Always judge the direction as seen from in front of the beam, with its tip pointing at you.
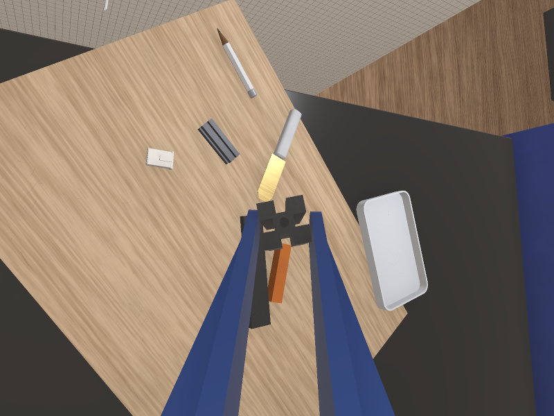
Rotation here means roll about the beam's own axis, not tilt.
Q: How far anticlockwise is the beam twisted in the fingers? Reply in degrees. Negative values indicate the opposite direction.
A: -13
